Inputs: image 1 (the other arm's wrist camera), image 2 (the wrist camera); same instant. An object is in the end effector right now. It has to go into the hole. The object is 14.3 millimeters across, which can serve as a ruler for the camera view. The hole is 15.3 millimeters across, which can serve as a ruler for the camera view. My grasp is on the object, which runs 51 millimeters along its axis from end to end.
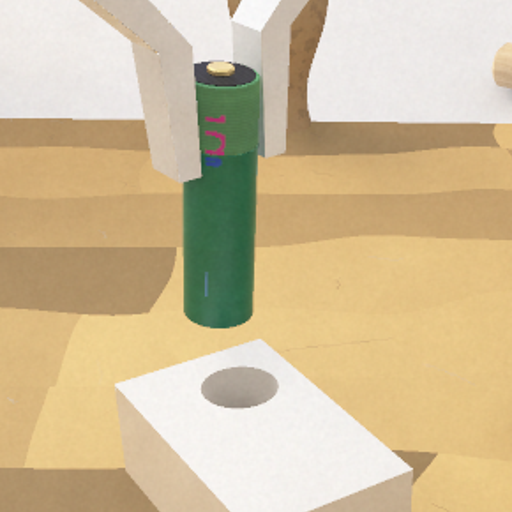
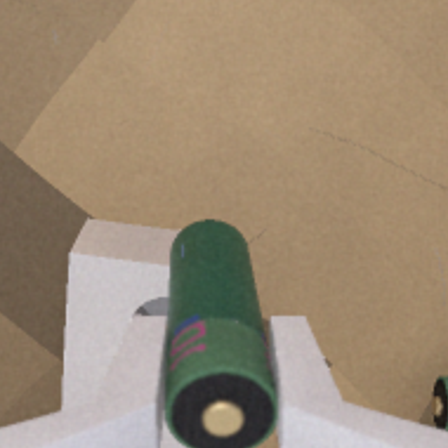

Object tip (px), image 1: (218,312)
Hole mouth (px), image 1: (239,387)
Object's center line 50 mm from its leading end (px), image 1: (220,73)
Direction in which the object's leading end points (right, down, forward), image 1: [-0.08, 0.80, 0.60]
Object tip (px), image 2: (209,254)
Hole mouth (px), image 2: (168,331)
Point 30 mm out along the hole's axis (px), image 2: (157,411)
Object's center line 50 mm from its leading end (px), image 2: (222,415)
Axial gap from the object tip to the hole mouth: 5.7 mm
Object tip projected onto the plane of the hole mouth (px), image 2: (210,244)
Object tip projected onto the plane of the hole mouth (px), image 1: (220,336)
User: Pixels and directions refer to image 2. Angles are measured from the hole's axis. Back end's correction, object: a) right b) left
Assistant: b
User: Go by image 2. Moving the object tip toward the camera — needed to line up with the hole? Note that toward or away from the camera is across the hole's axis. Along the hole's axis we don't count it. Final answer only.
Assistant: No
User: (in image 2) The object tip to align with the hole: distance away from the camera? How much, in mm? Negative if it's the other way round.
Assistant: 19.5
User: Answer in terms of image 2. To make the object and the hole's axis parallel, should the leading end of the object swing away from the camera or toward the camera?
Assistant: Away
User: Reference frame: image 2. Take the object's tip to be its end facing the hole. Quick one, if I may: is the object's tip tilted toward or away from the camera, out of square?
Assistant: Toward
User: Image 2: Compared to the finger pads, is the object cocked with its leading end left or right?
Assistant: Left
